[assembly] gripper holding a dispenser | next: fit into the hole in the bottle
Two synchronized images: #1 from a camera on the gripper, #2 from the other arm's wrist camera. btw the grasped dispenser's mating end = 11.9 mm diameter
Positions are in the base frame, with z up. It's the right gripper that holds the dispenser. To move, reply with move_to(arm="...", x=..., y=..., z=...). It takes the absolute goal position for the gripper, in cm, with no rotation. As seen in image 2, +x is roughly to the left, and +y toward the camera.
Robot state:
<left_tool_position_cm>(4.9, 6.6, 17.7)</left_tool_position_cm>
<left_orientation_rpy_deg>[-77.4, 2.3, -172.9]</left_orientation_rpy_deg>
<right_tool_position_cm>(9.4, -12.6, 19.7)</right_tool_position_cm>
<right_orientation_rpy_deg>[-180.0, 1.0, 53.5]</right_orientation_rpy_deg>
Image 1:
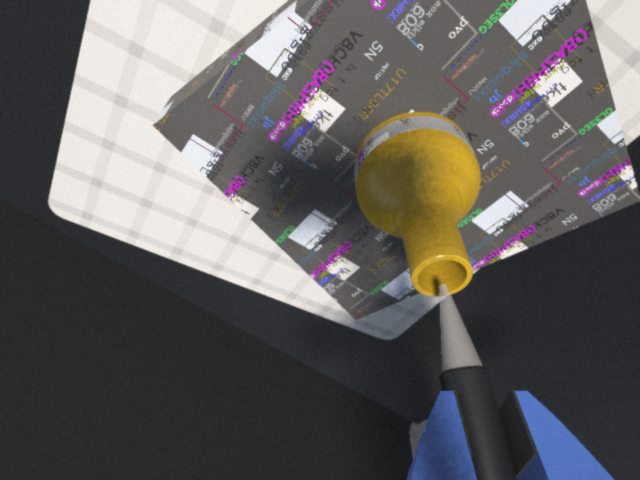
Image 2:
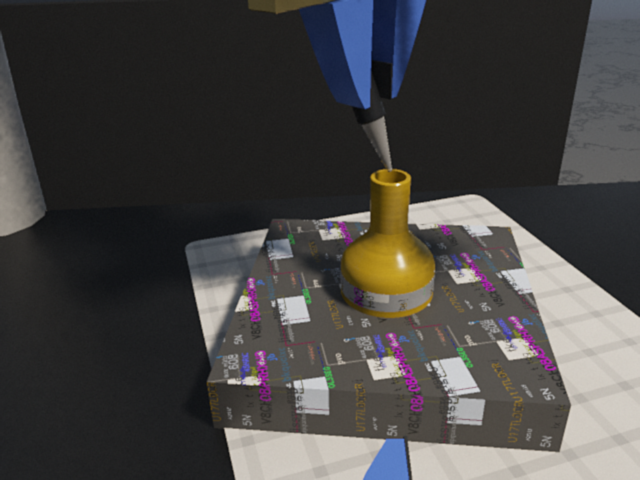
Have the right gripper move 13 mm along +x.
move_to(arm="right", x=10.7, y=-12.6, z=19.7)
